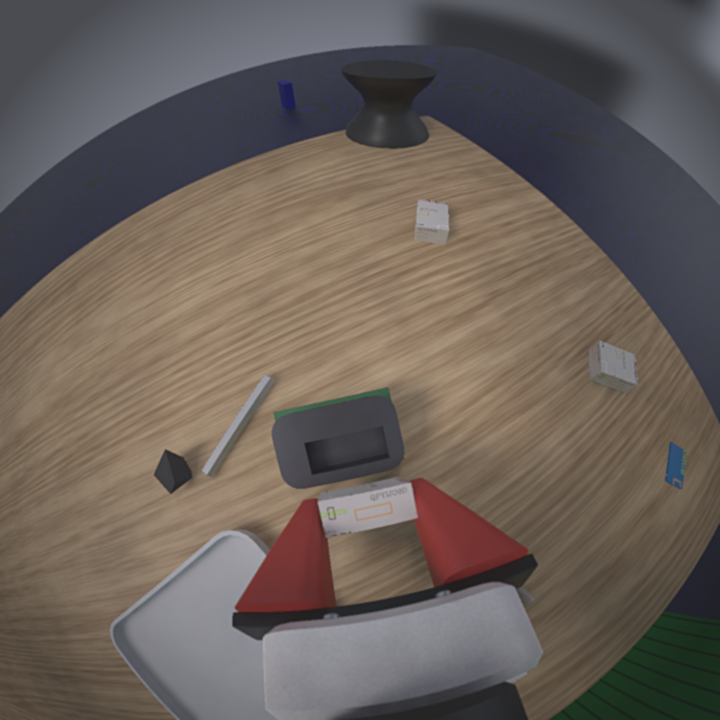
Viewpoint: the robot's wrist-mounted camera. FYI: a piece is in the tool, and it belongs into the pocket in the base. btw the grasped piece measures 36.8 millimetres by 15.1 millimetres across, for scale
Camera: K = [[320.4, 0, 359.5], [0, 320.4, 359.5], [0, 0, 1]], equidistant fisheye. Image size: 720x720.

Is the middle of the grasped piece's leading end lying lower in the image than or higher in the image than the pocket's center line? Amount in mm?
Lower, 23.2 mm
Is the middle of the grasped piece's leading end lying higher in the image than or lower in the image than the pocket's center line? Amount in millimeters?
Lower, 23.2 mm
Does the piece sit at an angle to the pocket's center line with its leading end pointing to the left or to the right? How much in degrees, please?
Left, 1.7°
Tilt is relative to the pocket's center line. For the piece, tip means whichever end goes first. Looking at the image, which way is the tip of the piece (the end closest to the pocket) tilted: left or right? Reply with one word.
left
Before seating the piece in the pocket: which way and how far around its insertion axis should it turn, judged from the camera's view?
counterclockwise 2.0°
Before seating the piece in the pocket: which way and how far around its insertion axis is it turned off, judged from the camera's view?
clockwise 2.0°
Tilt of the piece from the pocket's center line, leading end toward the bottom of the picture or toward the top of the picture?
Down
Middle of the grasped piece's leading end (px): (363, 500)
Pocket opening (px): (347, 451)
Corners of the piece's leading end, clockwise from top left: (320, 492), (398, 476), (404, 506), (327, 523)
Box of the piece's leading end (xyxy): [320, 476, 404, 523]
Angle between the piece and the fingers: 43.8°
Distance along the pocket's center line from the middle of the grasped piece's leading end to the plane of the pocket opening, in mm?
Hard to tell when looking along the axis: about 0 to 11 mm. A side view would help.
